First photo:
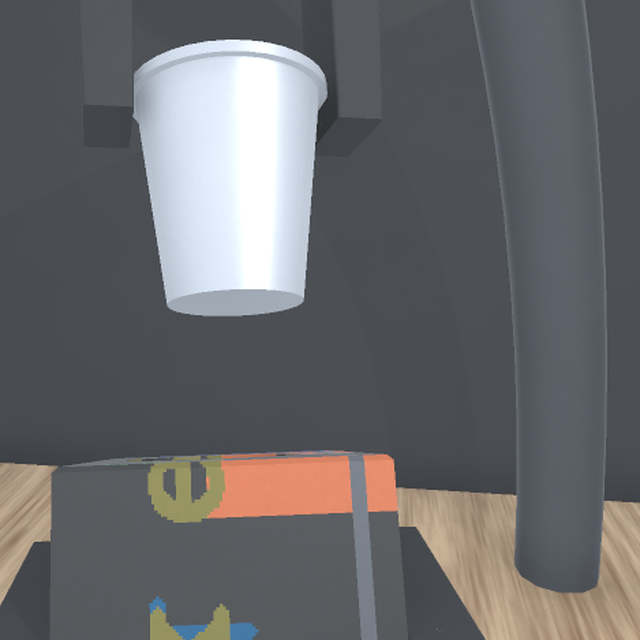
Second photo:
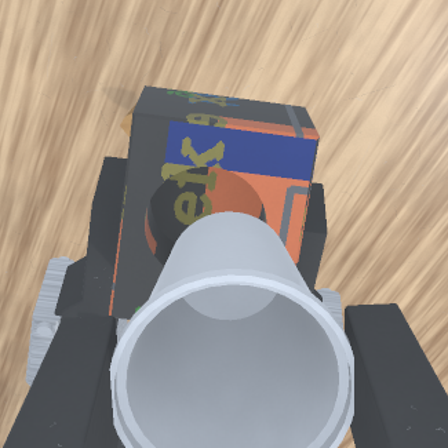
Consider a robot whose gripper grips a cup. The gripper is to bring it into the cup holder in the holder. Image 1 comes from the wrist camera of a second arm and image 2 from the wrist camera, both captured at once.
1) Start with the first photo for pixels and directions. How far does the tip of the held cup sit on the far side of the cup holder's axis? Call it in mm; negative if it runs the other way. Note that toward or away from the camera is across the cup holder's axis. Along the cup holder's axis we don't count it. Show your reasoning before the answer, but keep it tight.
The first photo: tip at (235, 303), cup holder at (213, 457)
The second photo: tip at (228, 267), cup holder at (205, 225)
Let g be the gap along the axis, d the offset away from the first photo's camera, and s the offset to the right in the first photo
s ≈ 4.7 mm
In the first photo it looks 26.1 mm out along the axis: 1.0 g + 0.02 d = 26.1
In the second photo it looks 8.3 mm out along the axis: 0.39 g - 0.91 d + 0.1 s = 8.3
Solving: g = 26.0 mm, d = 2.6 mm
Answer: 2.6
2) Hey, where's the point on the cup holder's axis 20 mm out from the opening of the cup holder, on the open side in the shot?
(209, 336)
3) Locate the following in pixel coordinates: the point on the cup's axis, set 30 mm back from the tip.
(229, 144)
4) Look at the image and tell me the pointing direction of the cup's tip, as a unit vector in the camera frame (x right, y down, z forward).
[0.04, 0.98, -0.20]
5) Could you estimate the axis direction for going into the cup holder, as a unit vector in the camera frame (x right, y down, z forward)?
[0.04, 0.98, -0.20]
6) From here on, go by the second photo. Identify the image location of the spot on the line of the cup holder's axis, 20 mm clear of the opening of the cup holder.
(204, 263)
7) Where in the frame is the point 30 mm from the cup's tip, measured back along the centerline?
(232, 353)
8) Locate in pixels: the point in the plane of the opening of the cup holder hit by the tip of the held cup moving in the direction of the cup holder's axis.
(227, 217)
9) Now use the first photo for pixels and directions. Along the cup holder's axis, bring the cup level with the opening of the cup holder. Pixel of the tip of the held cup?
(241, 455)
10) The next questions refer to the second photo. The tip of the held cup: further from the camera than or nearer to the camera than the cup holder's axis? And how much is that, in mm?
Nearer, 2.0 mm
